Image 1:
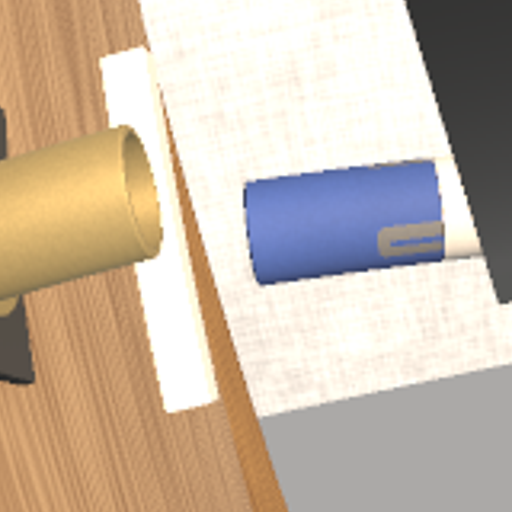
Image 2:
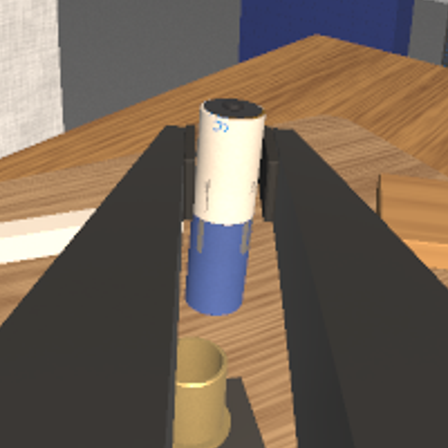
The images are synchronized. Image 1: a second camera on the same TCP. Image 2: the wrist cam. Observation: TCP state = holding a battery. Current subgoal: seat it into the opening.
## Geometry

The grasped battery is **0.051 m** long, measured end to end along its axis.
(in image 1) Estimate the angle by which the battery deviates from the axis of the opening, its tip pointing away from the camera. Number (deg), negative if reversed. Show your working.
If it were straight, the battery would be seen about 83° from end-on
It's seen about 85° from end-on
Its tail end leans 85 - 83 = 2° away from the camera, so its tip points toward the camera
=> -2
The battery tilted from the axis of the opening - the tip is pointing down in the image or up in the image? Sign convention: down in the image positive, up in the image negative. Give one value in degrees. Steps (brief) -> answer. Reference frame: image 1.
Tip at (250, 234)
20 mm back along its center line: (398, 214)
If it were straight, that would be at (397, 202)
The difference has a component of 11.8 px down in the image
At about 7.38 px/mm, that's 11.8 / 7.38 = 1.6 mm
Its tail end leans asin(1.6 / 20) = 5° that way, so its tip points up in the image
=> -5
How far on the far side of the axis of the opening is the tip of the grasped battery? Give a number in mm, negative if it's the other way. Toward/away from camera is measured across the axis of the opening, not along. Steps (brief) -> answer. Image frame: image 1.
Image 1: tip at (250, 234), opening at (143, 190)
Image 2: tip at (213, 299), opening at (191, 359)
Let g be the gap along the axis, d the offset away from image 1's camera, and s the offset downward in image 1
s ≈ 9.1 mm
In image 1 it looks 12.7 mm out along the axis: 0.98 g + 0.22 d - 0.01 s = 12.7
In image 2 it looks 5.0 mm across the axis (right is positive): -0.51 d + 0.86 s = 5.0
Solving: g = 11.8 mm, d = 5.5 mm
=> 5.5
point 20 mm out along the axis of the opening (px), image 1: (293, 153)
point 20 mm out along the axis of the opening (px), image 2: (193, 297)
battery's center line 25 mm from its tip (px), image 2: (222, 210)
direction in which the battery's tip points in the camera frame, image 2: [-0.06, 0.93, 0.35]
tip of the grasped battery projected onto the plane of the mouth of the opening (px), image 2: (211, 335)
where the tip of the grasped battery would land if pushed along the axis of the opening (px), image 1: (166, 254)
